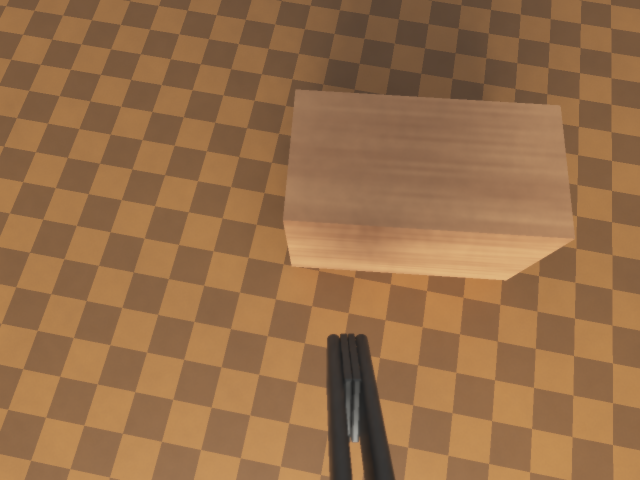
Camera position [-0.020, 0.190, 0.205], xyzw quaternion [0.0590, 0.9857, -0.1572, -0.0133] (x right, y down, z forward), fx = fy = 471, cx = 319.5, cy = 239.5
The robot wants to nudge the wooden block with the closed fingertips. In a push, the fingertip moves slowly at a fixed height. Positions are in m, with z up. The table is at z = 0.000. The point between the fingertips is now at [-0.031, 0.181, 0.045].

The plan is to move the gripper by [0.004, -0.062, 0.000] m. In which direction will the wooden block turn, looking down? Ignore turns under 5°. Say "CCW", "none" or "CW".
CW
